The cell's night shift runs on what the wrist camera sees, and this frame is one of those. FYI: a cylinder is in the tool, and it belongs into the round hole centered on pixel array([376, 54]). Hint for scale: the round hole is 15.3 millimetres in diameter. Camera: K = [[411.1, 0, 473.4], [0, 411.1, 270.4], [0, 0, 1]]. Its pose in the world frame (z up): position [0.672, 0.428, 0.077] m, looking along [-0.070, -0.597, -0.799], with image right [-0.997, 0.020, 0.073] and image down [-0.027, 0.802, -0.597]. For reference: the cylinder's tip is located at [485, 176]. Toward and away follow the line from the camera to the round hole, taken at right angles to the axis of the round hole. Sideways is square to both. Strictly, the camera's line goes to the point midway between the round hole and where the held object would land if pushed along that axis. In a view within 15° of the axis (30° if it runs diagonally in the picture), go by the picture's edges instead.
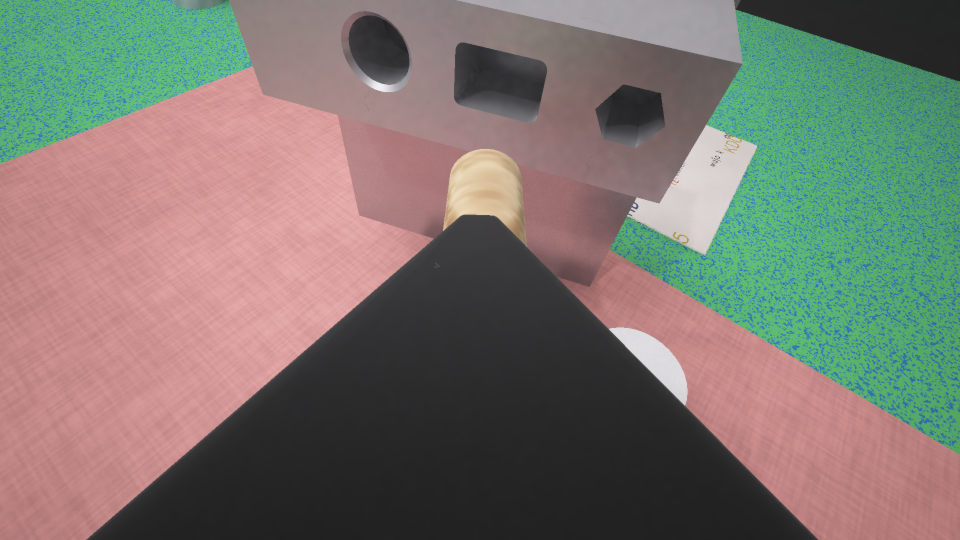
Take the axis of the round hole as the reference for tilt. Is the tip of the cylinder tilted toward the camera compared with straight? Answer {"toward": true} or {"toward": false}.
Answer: {"toward": false}
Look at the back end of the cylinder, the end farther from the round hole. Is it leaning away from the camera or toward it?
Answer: Toward it
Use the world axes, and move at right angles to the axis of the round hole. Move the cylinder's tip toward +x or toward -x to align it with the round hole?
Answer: +x
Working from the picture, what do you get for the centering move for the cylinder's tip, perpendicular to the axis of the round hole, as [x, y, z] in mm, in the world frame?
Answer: [31.3, -11.4, 10.1]
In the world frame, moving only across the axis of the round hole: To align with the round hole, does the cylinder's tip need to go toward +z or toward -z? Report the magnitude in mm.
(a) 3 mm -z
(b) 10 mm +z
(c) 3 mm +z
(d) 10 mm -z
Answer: b
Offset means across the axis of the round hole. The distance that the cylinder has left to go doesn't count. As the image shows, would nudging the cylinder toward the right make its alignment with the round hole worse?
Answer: Yes
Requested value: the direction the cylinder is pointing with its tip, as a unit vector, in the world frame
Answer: [-0.06, -0.99, -0.11]
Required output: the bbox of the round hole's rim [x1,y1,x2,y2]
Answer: [346, 17, 407, 87]
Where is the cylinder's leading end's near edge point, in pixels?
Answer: [502, 157]
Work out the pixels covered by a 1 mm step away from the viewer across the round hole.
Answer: 3.7
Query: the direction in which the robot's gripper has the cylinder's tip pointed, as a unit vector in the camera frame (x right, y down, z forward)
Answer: [0.03, -0.73, 0.68]
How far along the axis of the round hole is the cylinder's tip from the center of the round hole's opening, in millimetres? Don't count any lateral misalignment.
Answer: 18 mm
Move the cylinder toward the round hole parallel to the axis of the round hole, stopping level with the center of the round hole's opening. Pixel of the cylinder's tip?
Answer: [508, 129]
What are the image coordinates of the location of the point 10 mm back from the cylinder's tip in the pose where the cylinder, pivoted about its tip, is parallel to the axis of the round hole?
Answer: [470, 207]
